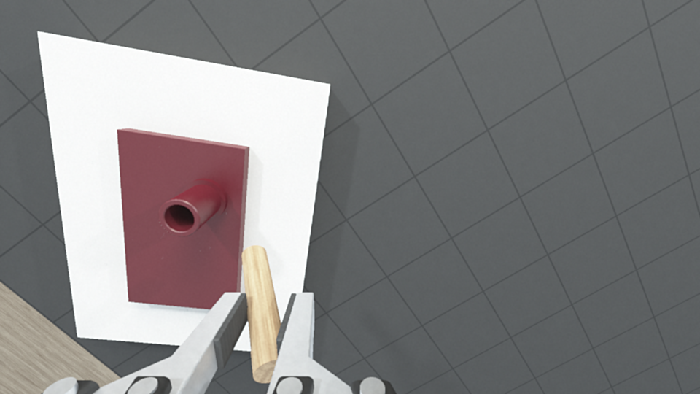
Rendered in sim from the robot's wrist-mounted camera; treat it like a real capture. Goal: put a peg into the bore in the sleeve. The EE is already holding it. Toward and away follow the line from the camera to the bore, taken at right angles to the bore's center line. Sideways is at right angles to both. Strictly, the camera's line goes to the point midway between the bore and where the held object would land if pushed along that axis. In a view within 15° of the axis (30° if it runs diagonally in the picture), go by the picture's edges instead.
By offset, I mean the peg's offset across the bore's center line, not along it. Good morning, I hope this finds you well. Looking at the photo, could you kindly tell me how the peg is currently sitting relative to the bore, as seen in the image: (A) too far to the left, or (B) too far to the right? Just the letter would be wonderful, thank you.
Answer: B
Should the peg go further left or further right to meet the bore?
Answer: left
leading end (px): [254, 254]
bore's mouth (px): [178, 218]
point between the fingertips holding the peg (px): [270, 305]
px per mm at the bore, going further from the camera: 2.3
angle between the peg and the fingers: 26 degrees
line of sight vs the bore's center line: 33 degrees
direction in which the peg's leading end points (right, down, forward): [-0.35, -0.49, 0.80]
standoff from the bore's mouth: 8.4 mm
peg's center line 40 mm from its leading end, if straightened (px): [215, 330]
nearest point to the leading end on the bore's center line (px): [167, 227]
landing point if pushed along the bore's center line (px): [259, 244]
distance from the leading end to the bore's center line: 32.1 mm
